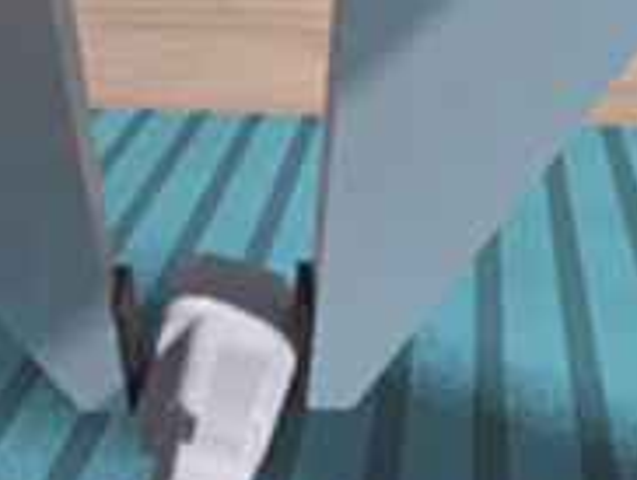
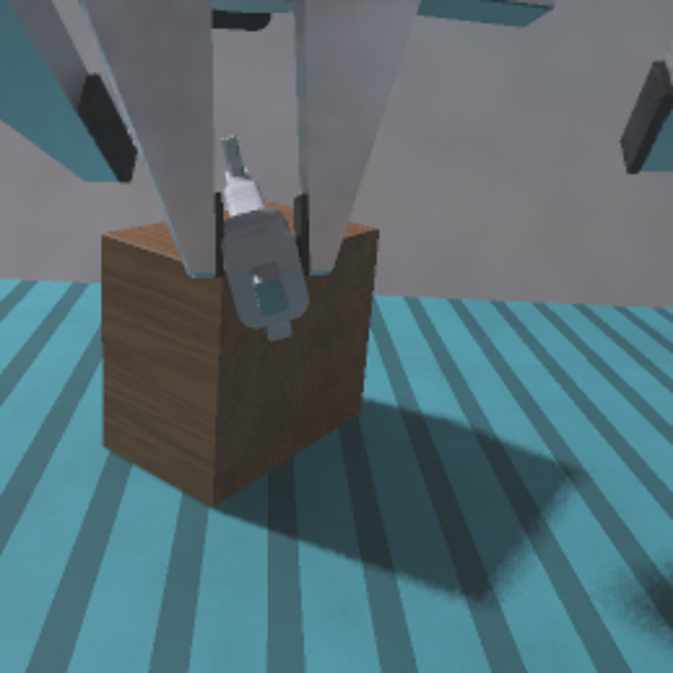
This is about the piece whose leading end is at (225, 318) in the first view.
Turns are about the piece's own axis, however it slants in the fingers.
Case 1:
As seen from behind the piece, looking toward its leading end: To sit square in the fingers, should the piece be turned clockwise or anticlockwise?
anticlockwise
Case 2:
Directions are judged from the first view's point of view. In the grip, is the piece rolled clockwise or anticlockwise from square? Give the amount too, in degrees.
clockwise, 17°
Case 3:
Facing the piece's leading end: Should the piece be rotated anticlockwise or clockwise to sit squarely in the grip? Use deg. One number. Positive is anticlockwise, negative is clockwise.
-17
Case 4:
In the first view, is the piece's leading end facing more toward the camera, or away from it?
away
